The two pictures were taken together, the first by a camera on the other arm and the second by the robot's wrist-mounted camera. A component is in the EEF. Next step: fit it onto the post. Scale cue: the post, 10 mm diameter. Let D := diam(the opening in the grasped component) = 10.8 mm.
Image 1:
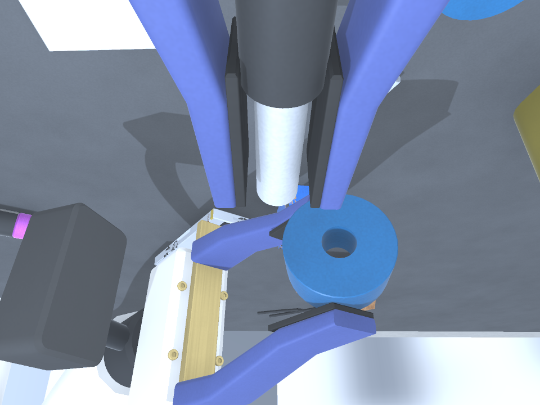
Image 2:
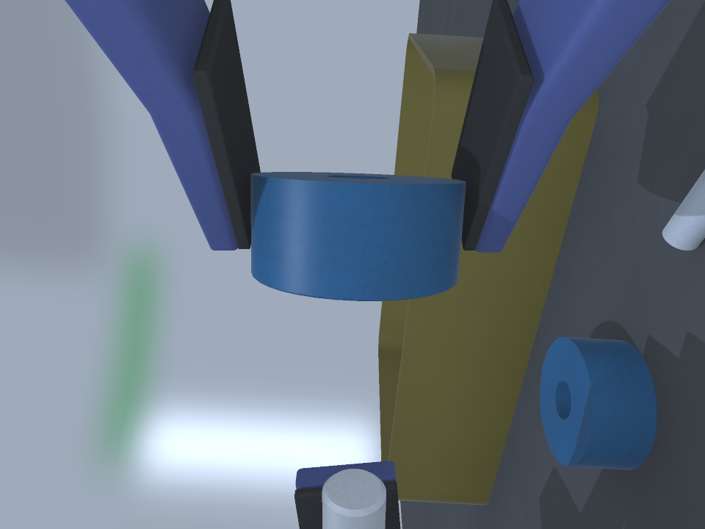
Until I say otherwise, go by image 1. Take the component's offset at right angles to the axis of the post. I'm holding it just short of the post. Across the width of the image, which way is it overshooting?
To the right.
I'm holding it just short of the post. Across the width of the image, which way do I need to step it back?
To the left.
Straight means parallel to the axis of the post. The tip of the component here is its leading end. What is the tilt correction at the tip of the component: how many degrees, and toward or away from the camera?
3° away from the camera
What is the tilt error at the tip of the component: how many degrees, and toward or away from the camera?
3° toward the camera
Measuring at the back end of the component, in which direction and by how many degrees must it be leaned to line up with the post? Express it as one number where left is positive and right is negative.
+7°
